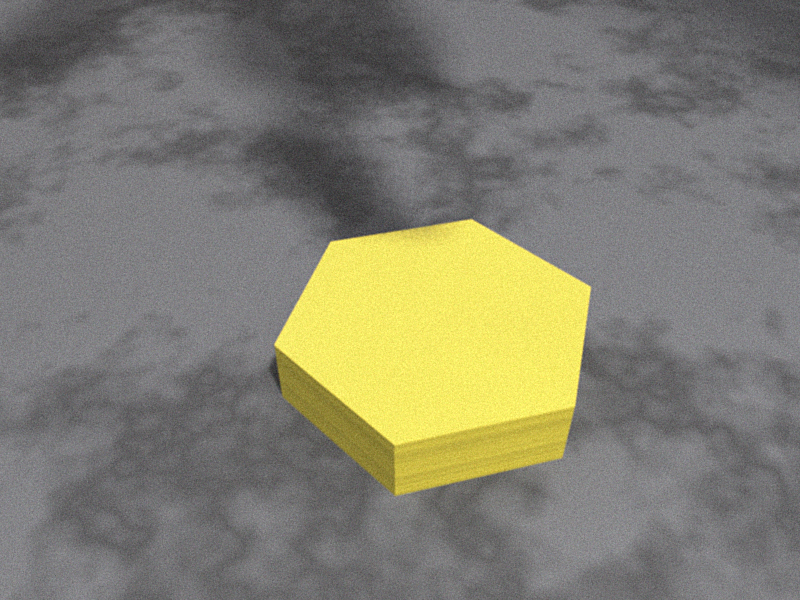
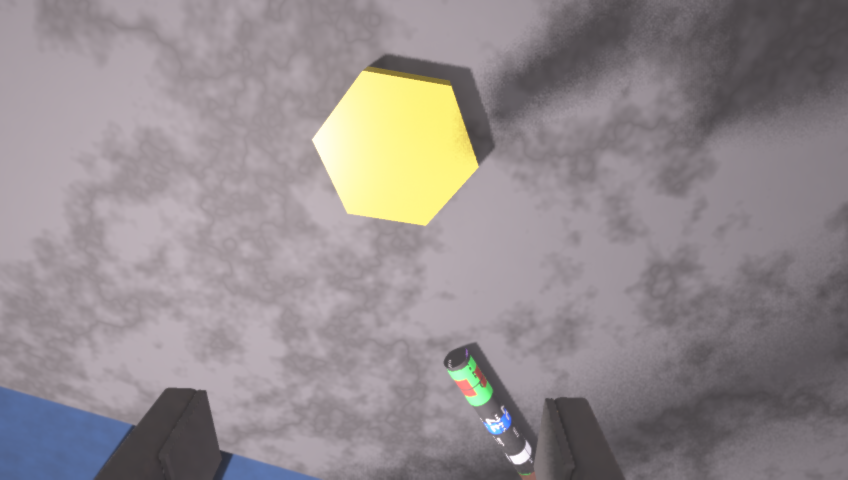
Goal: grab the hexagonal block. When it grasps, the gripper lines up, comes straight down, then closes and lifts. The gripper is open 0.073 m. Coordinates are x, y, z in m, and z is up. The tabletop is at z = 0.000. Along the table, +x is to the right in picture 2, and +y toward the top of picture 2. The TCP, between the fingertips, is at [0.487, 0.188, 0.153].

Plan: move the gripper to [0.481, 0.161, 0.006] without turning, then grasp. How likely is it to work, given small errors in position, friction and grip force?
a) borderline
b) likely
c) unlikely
c

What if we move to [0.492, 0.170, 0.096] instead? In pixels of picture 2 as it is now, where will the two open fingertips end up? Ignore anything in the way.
[307, 334] and [517, 339]

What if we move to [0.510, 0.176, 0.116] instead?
[346, 358] and [586, 364]
